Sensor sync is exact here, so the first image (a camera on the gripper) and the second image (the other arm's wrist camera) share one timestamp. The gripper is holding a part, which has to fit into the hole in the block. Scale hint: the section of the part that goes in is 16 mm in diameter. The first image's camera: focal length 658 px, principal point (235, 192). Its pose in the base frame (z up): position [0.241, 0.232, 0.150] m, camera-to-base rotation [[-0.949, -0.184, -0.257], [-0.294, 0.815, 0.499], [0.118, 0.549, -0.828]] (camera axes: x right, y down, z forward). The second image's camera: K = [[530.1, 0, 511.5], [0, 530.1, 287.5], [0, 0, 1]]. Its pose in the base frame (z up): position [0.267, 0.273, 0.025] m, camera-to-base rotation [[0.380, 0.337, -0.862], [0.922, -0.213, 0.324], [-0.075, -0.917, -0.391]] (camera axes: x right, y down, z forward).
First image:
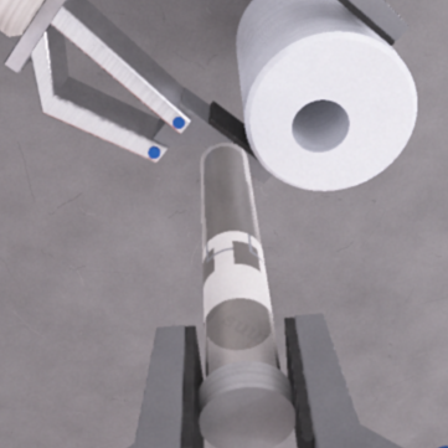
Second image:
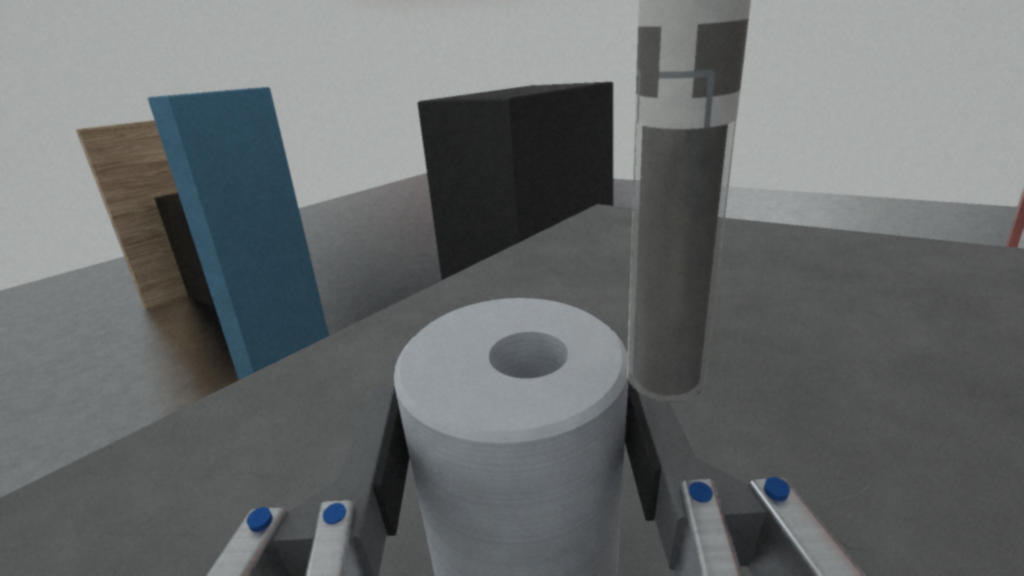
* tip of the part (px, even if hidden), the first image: (224, 161)
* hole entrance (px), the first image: (320, 126)
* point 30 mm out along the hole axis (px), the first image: (335, 169)
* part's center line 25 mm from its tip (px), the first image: (227, 200)
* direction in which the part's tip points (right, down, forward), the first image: [-0.06, -0.51, 0.86]
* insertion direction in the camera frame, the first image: [-0.04, -0.51, 0.86]
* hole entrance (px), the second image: (528, 353)
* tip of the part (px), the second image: (665, 380)
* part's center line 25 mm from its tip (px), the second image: (673, 274)
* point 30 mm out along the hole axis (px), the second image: (522, 242)
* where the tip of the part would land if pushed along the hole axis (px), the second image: (663, 397)
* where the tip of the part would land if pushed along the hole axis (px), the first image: (223, 155)
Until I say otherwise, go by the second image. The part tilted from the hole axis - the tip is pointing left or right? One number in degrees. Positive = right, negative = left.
+1
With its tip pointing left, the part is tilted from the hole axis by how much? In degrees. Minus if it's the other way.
-1
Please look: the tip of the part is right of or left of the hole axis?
right
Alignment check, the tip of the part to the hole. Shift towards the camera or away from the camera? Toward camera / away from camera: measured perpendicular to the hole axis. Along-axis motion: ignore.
away
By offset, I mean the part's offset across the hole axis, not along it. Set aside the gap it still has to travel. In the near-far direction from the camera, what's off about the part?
It's too near the camera.
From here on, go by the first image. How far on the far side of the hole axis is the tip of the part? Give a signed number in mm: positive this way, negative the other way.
+3.7
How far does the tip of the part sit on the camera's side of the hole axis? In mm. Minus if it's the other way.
-3.7
